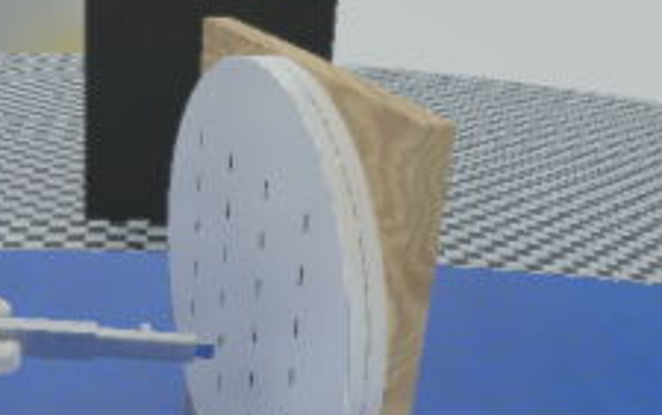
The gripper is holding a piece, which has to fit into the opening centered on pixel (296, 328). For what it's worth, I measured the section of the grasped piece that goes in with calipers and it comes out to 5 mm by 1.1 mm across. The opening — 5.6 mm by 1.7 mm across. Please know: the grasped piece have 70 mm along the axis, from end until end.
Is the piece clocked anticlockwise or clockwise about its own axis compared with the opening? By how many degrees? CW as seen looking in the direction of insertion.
Unclear from this view: probably between 25° clockwise and 46° anticlockwise. A closer look or another angle would help.
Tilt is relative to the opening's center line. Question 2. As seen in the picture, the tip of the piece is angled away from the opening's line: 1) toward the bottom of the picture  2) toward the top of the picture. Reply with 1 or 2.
1
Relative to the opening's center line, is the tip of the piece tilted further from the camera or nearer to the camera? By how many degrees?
Nearer, 9°
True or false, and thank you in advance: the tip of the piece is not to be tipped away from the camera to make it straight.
False
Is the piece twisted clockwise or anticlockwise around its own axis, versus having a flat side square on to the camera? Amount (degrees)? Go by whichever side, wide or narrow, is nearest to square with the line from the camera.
Can't tell exactly from this view: probably between 85° clockwise and 14° clockwise. A closer look or another angle would help.
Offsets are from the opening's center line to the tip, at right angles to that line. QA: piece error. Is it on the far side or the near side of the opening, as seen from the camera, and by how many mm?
Far side, 5.1 mm
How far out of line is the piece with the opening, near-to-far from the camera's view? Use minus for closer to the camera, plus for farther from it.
+5.1 mm
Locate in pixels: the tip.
(214, 350)
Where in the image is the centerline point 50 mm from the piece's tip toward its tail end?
(22, 337)
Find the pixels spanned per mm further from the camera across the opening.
1.5
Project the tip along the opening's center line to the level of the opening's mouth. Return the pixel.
(290, 341)
